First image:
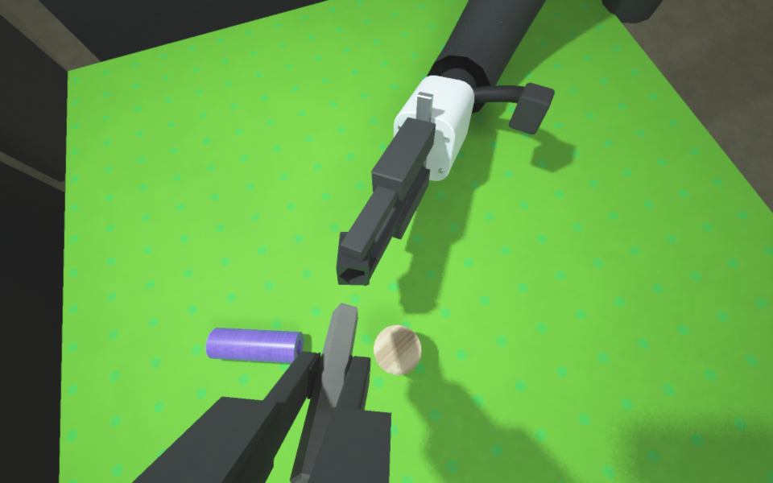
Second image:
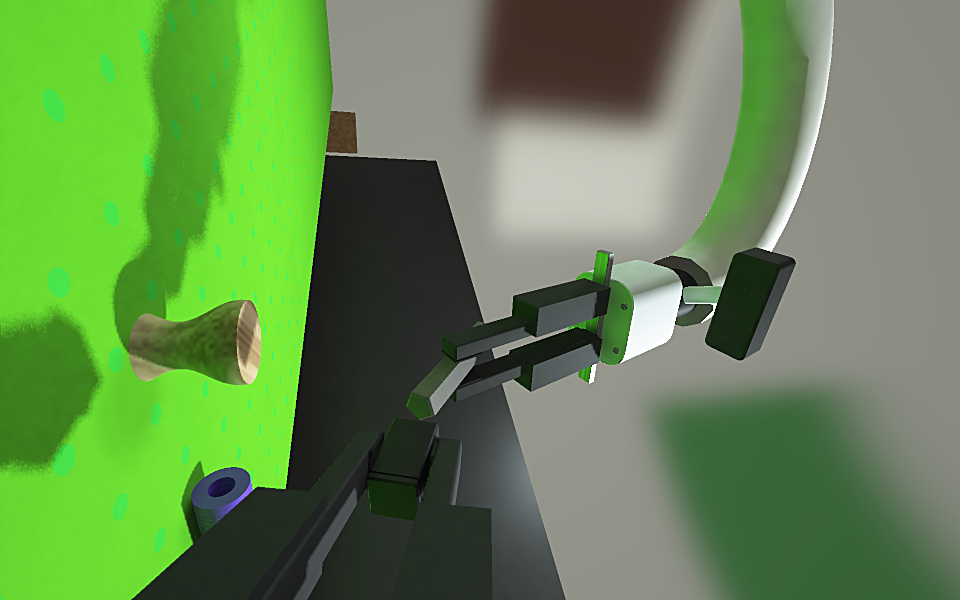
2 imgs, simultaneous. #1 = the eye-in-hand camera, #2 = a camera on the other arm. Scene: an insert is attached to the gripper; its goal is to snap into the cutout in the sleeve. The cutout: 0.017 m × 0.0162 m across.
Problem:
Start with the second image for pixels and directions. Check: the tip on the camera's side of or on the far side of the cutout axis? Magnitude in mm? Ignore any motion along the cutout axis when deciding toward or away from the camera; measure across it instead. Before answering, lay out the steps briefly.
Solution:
The second image: tip at (419, 407), cutout at (417, 438)
The first image: tip at (346, 311), cutout at (353, 276)
Let g be the gap along the axis, d the offset away from the second image's camera, and s the offset to the right in the second image
s ≈ -4.4 mm
In the second image it looks 13.2 mm out along the axis: 0.75 g - 0.66 d - 0.01 s = 13.2
In the first image it looks 20.9 mm out along the axis: 0.81 g + 0.24 d - 0.54 s = 20.9
Solving: g = 21.5 mm, d = 4.5 mm
So: Far side, 4.5 mm
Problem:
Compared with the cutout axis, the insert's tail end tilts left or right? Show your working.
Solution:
Tip at (419, 407)
30 mm back along its center line: (446, 375)
If it were straight, that would be at (434, 370)
The difference has a component of 12.7 px right
At about 1.84 px/mm, that's 12.7 / 1.84 = 6.9 mm
Its tail end leans asin(6.9 / 30) = 13° that way, so its tip points left
So: Right
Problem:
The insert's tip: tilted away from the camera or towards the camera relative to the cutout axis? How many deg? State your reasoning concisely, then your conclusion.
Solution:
Tip at (419, 407)
30 mm back along its center line: (446, 375)
If it were straight, that would be at (434, 370)
The difference has a component of 0.1 px away from the camera
At about 1.44 px/mm, that's 0.1 / 1.44 = 0.1 mm
Its tail end leans asin(0.1 / 30) = 0° that way
So: 0°
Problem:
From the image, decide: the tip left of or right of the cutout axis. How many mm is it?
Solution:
Left, 4.4 mm
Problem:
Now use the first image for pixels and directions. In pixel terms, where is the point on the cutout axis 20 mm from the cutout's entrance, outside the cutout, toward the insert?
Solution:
(351, 303)
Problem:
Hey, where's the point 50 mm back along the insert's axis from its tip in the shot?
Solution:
(330, 389)
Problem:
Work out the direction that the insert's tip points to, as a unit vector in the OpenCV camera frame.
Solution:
[0.07, -0.57, 0.82]
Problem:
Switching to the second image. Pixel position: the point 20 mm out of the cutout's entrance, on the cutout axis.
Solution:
(429, 406)
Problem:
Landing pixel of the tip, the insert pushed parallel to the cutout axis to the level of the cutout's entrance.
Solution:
(404, 441)
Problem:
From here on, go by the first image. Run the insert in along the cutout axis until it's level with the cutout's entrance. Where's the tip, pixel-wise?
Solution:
(349, 281)
